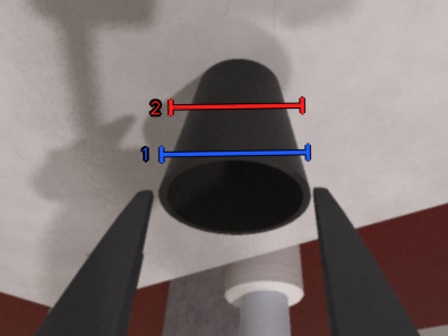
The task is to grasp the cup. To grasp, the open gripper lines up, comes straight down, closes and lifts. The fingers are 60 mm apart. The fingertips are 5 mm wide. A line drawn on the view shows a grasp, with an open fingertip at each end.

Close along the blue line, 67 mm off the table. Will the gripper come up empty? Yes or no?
Yes
